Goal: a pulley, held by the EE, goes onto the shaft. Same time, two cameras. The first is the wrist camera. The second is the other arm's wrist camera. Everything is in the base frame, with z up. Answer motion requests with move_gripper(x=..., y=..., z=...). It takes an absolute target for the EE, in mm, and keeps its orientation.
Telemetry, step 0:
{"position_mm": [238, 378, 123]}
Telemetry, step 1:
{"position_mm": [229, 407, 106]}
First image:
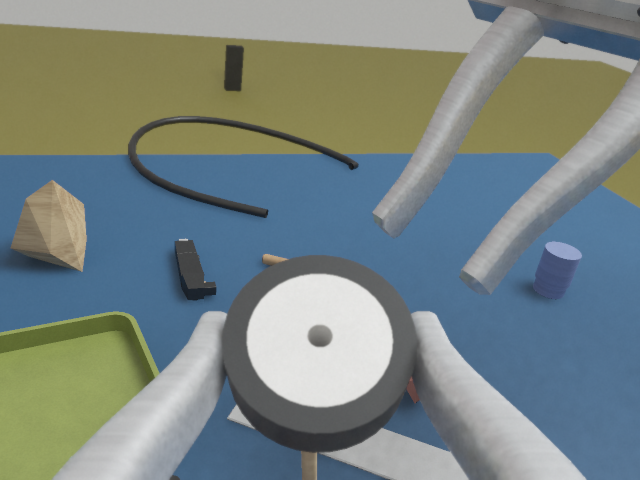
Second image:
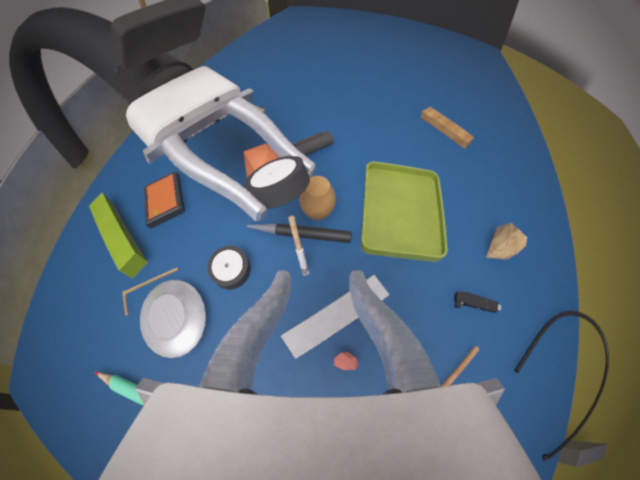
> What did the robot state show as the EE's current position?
[229, 407, 106]
